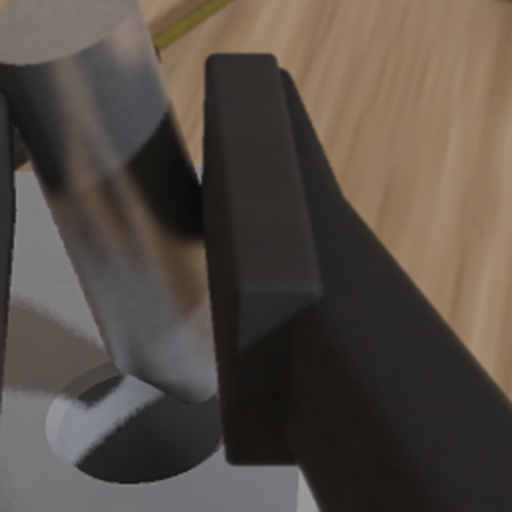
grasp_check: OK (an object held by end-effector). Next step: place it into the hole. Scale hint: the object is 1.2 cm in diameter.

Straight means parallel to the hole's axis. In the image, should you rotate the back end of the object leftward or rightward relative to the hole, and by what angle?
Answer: Rightward, 10°

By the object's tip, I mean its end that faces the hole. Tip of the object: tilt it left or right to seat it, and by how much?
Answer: Left by 10°

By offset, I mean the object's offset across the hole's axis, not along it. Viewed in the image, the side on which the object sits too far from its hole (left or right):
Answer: Right

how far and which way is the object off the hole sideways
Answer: 5.2 mm right

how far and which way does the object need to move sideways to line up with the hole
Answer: 5.2 mm left

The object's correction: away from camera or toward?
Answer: Away from the camera.
